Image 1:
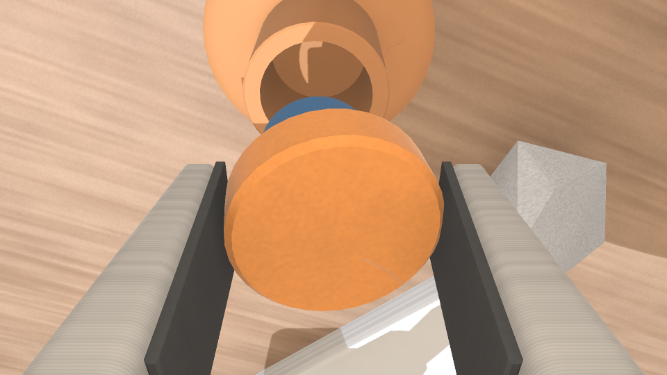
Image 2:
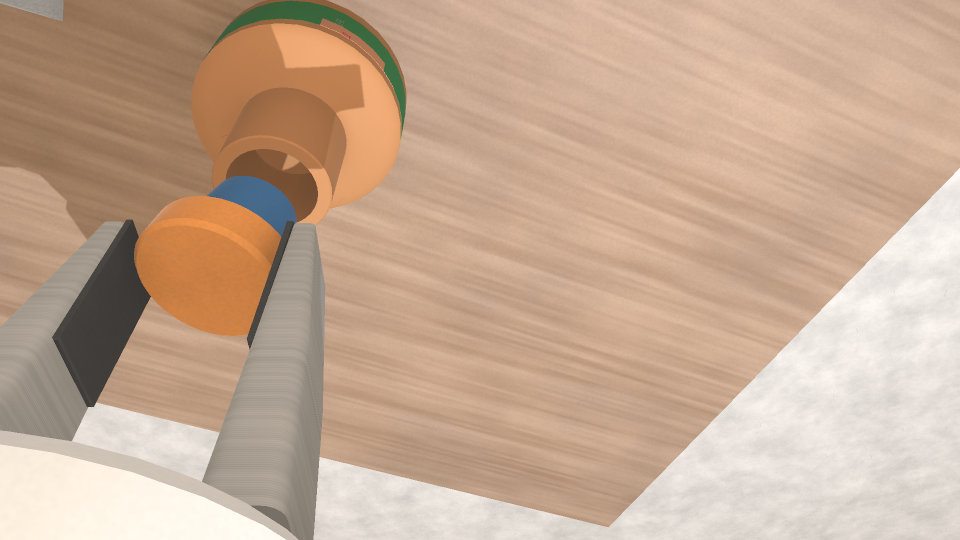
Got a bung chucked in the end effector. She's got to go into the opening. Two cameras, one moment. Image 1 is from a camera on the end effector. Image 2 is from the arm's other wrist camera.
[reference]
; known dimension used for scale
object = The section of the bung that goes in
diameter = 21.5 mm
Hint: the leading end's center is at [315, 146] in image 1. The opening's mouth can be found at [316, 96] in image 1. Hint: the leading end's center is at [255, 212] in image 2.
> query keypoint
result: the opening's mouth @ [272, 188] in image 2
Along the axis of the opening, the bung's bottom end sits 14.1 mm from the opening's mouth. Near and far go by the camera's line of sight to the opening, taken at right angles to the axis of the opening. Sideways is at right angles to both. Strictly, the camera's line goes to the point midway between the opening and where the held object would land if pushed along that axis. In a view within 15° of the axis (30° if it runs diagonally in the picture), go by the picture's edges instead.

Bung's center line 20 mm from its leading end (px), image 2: [216, 269]
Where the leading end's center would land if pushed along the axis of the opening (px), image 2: [269, 177]
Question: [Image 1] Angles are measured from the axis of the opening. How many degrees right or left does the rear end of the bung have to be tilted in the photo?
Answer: 8° left.
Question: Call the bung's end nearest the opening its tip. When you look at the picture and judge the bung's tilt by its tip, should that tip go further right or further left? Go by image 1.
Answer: The tip should go further right.
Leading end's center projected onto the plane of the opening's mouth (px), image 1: [317, 111]
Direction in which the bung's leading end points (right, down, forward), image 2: [0.15, -0.63, 0.76]
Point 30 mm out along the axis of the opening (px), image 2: [240, 268]
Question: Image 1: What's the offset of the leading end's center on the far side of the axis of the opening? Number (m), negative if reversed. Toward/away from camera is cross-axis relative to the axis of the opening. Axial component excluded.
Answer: 0.003
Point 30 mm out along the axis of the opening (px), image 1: [311, 183]
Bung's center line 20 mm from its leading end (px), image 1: [333, 216]
